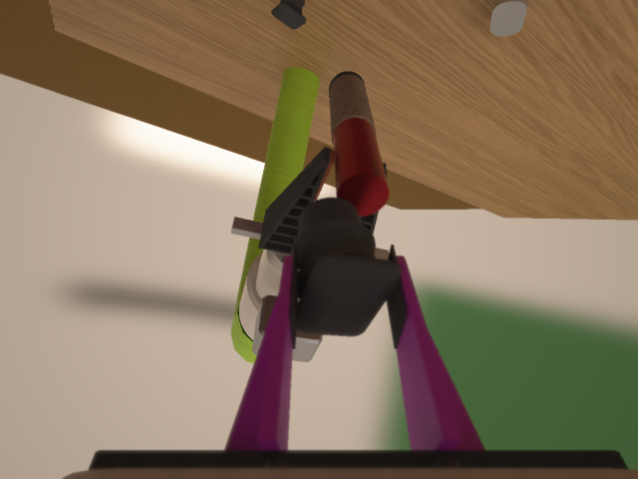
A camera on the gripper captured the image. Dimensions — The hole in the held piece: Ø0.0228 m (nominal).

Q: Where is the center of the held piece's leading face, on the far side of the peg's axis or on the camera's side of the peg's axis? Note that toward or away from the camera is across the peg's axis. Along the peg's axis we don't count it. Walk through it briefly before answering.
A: Leading end at x=328, y=220, peg at x=362, y=195
Gap along the axis ≈ 1.5 mm
Pushed straight on, it lands at x=328, y=218
Its miss has a component of 19.4 px away from the camera
Scale that way ≈ 1.85 px/mm
Offset = 19.4 / 1.85 = 10.5 mm
So: Far side
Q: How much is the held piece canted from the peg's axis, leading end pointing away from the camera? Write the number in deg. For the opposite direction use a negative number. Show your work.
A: Leading end at x=328, y=220
30 mm back along its center line: x=338, y=274
If it were straight, that would be at x=329, y=274
The difference has a component of 0.9 px away from the camera
At about 1.77 px/mm, that's 0.9 / 1.77 = 0.5 mm
Its rear end leans asin(0.5 / 30) = 1° that way, so its leading end points towards the camera
So: -1
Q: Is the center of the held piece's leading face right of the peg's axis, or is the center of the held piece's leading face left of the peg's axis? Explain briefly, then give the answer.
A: Leading end at x=328, y=220, peg at x=362, y=195
Gap along the axis ≈ 1.5 mm
Pushed straight on, it lands at x=328, y=218
Its miss has a component of 36.2 px left
Scale that way ≈ 2.38 px/mm
Offset = 36.2 / 2.38 = 15.2 mm
So: Left
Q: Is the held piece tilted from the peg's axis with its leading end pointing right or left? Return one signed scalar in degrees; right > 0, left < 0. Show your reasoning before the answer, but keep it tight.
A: Leading end at x=328, y=220
30 mm back along its center line: x=338, y=274
If it were straight, that would be at x=329, y=274
The difference has a component of 8.6 px right
At about 2.7 px/mm, that's 8.6 / 2.7 = 3.2 mm
Its rear end leans asin(3.2 / 30) = 6° that way, so its leading end points left
So: -6
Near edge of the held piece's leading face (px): x=325, y=197
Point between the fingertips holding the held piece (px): x=342, y=263
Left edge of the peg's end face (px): x=336, y=198
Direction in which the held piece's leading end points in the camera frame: [-0.11, -0.69, 0.71]
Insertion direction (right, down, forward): [0.00, -0.69, 0.72]
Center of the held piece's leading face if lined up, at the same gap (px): x=362, y=198
